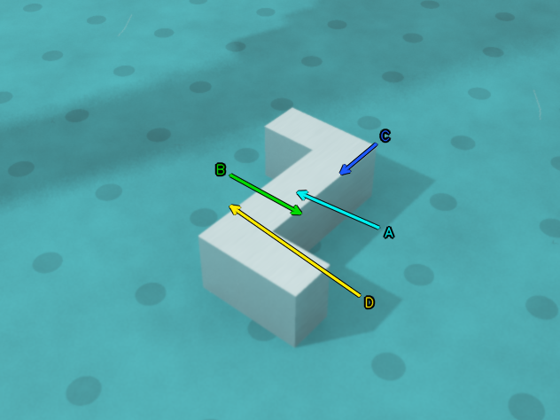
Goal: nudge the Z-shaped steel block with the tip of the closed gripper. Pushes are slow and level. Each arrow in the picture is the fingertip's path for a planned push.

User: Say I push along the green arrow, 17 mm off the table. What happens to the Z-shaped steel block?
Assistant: It slides along with almost no turn.
